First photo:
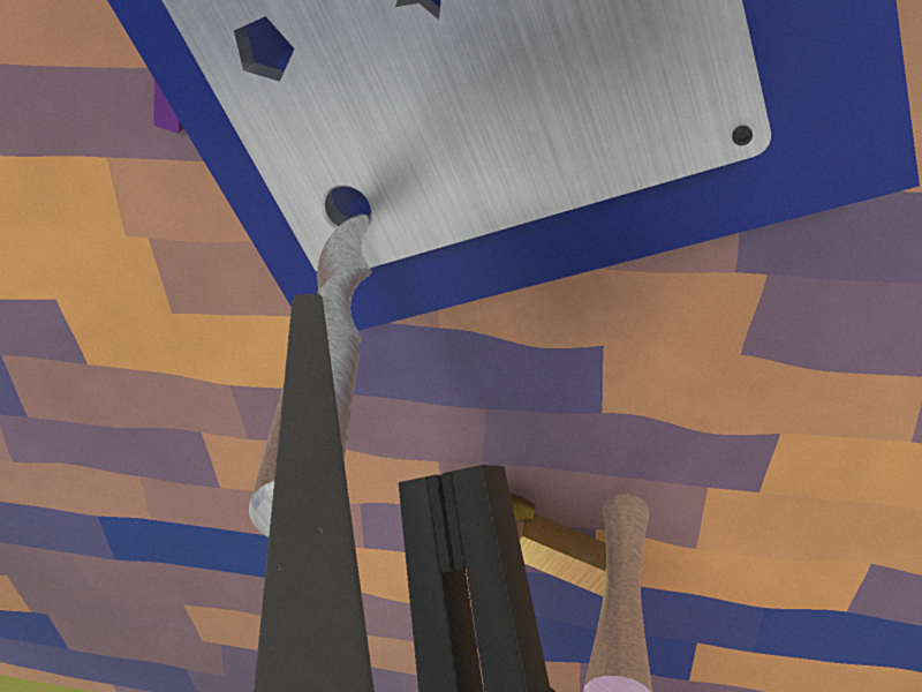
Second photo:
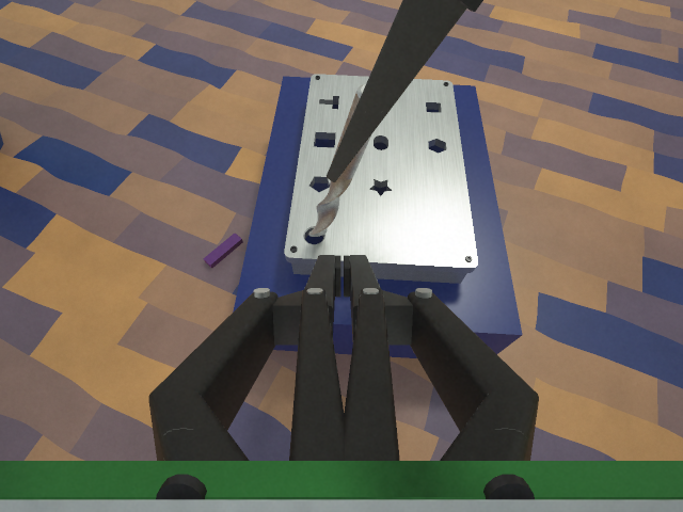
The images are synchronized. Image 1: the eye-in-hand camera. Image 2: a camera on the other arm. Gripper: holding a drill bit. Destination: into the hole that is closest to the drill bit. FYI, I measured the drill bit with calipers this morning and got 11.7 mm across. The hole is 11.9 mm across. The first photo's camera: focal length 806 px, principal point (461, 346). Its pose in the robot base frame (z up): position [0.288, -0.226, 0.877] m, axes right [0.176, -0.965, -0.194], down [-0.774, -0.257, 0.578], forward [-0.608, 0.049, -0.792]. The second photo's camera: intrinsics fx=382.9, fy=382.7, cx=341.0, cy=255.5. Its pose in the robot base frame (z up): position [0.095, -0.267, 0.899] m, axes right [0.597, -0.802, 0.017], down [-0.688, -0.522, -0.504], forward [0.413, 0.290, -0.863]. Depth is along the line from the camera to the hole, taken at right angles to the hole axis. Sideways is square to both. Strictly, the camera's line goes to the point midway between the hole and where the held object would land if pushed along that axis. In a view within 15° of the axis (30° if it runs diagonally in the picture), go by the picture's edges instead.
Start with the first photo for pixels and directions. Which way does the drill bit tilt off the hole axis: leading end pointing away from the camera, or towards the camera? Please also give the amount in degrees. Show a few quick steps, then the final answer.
If it were straight, the drill bit would be seen about 34° from end-on
It's seen about 23° from end-on
Its back end leans 34 - 23 = 11° towards the camera, so its leading end points away from the camera
Answer: Away, 11 degrees
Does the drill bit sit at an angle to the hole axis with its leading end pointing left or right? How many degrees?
Left, 8 degrees
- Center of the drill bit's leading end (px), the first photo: (352, 233)
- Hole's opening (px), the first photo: (346, 210)
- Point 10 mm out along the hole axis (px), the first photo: (333, 229)
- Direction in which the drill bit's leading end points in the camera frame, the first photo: [-0.03, -0.51, 0.86]
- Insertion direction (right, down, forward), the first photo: [0.19, -0.58, 0.79]
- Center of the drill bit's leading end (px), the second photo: (317, 232)
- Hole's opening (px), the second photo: (314, 235)
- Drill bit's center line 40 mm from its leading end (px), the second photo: (334, 189)
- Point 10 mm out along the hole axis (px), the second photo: (313, 225)
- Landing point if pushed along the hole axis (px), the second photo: (318, 240)
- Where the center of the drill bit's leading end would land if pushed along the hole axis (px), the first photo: (362, 218)
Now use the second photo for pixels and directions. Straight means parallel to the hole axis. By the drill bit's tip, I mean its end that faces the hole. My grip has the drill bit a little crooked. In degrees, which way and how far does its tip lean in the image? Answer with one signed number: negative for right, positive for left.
14°
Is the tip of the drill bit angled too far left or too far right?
Too far left
